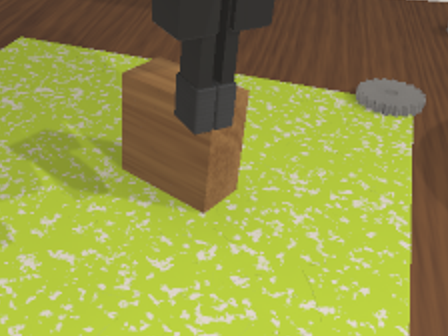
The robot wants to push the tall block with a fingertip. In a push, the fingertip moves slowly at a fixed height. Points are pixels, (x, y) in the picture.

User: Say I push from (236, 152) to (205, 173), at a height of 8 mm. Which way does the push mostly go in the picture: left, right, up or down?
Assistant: left

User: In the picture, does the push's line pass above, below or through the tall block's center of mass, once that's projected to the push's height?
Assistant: Below it

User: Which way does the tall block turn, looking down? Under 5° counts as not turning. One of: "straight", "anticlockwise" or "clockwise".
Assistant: clockwise
